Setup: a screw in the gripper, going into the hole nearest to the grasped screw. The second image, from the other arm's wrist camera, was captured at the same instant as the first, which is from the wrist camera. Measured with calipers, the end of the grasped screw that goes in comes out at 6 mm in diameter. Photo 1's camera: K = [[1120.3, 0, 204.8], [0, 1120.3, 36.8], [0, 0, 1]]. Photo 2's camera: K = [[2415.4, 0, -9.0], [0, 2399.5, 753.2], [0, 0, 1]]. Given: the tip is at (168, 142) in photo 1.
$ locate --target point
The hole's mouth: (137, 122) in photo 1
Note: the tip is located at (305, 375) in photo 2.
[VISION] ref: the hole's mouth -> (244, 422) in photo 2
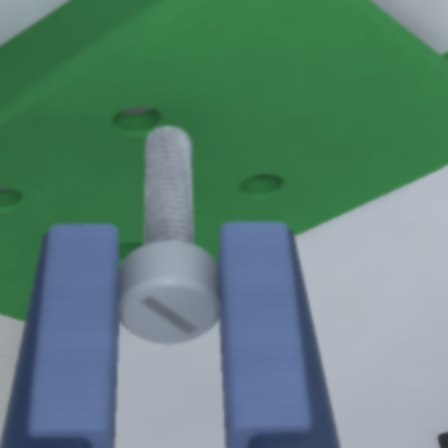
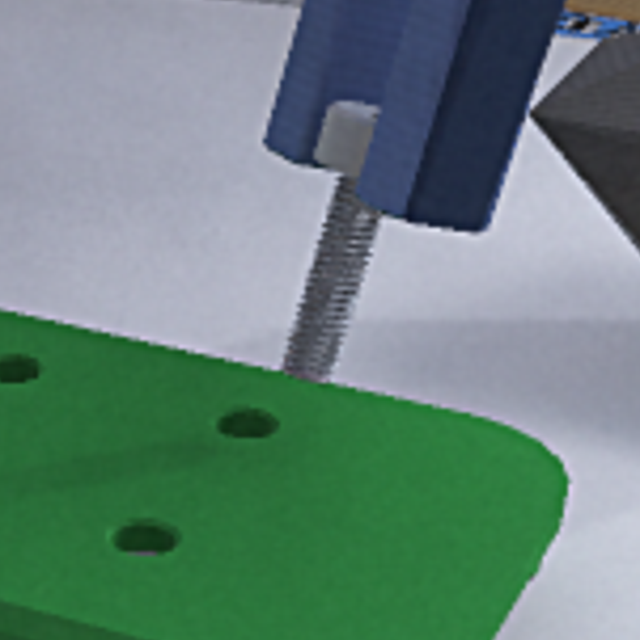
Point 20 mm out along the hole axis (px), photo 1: (148, 256)
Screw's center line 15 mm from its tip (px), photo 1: (168, 228)
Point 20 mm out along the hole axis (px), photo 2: (260, 248)
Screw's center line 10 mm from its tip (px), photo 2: (333, 284)
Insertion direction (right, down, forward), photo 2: [-0.02, 0.82, 0.57]
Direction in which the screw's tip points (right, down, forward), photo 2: [-0.23, 0.88, 0.41]
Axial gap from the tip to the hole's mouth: 6.5 mm
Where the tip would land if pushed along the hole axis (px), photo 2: (299, 430)
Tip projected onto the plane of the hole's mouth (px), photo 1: (164, 100)

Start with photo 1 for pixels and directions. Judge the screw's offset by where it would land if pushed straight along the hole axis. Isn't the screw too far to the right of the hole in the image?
Yes

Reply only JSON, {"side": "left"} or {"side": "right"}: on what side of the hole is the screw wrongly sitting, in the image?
{"side": "right"}

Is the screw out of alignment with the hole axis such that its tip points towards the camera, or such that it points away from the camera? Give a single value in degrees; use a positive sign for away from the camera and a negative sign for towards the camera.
+15

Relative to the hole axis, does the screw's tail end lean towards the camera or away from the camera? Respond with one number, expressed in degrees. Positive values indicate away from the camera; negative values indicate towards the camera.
-15

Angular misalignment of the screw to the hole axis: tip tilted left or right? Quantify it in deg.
4 degrees right

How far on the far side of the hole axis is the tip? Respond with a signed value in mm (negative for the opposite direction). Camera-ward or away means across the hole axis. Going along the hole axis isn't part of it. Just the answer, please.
-4.6

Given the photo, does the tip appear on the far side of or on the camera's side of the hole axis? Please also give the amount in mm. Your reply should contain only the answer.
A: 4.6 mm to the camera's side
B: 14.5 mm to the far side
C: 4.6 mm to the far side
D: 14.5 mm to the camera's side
A

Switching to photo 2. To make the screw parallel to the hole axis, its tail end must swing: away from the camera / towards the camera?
Towards
